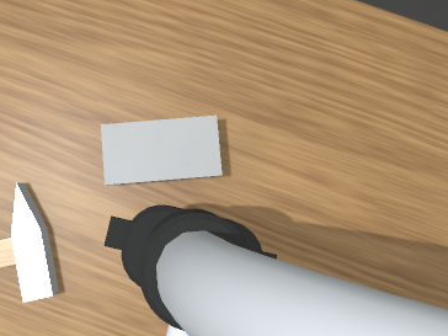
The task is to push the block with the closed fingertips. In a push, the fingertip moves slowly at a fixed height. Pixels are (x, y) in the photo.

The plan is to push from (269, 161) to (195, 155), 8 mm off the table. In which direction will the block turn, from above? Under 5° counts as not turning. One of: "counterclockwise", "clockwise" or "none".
none
